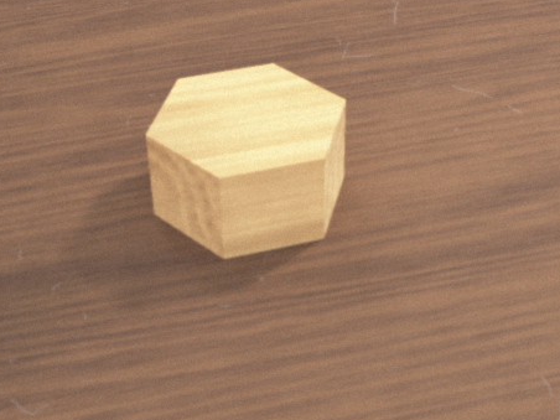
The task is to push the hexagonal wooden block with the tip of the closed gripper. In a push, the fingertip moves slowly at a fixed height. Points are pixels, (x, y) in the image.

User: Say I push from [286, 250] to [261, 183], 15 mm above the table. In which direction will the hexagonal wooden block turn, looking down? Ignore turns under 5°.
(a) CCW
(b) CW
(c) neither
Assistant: c
